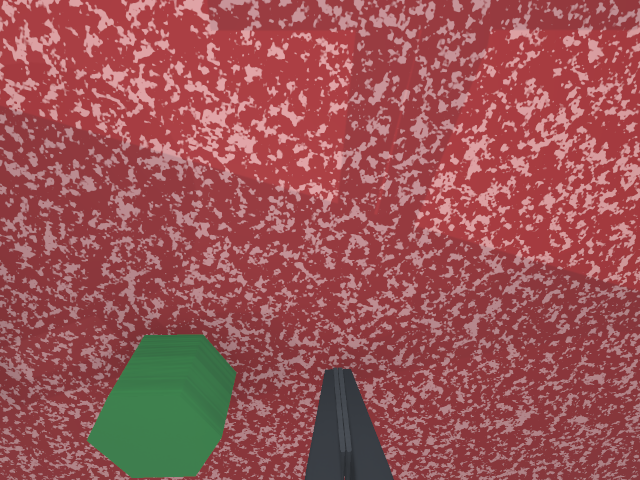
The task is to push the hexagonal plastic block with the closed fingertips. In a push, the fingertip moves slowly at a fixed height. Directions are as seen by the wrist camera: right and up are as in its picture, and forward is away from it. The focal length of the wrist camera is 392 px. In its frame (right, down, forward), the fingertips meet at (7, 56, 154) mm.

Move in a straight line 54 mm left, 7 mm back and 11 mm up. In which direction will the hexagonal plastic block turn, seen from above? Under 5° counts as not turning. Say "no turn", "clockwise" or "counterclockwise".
counterclockwise
